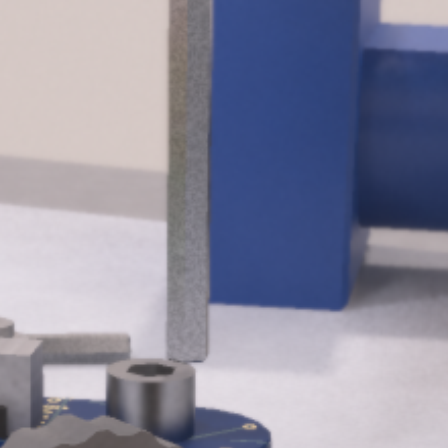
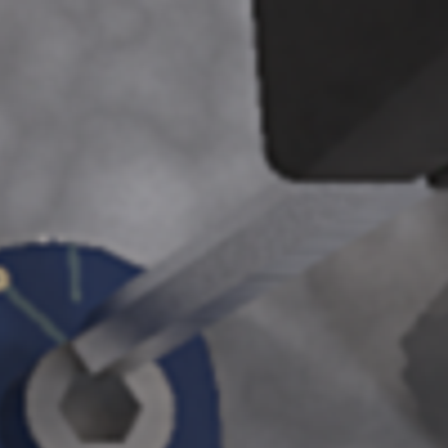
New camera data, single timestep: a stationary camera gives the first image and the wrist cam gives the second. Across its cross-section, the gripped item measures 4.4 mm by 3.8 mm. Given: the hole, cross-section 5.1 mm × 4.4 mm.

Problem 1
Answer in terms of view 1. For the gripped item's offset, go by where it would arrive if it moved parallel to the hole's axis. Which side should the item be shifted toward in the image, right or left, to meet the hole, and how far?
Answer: Left, 3.5 mm

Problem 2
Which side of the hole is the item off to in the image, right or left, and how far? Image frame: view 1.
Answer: Right, 3.5 mm

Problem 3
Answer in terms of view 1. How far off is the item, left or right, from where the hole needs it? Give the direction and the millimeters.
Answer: 3.5 mm right

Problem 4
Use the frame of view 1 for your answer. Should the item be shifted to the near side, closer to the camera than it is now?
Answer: No
